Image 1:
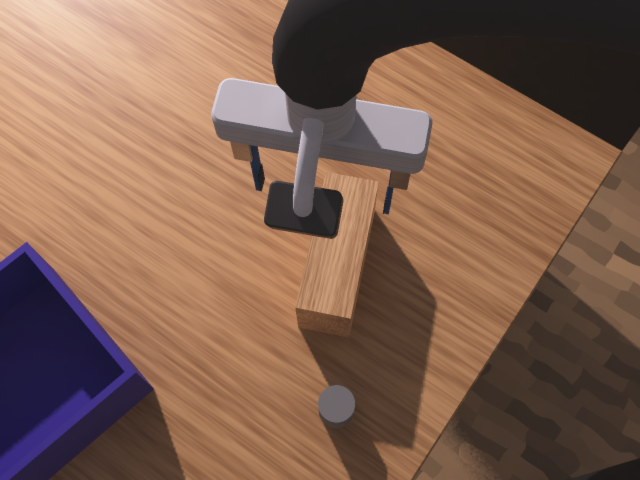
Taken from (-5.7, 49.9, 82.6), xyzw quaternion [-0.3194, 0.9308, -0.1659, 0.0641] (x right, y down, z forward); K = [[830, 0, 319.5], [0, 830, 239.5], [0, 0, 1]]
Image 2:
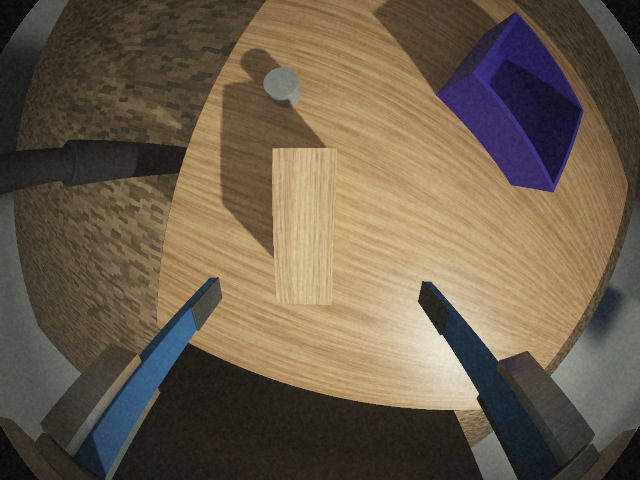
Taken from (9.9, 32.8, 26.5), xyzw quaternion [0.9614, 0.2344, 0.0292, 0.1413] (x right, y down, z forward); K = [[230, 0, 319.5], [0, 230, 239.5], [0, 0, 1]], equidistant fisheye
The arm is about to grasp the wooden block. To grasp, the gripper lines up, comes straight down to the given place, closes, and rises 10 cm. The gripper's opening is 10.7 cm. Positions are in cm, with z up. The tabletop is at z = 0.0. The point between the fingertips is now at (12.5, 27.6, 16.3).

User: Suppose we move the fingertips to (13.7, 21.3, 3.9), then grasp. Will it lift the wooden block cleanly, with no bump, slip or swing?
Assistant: Yes.
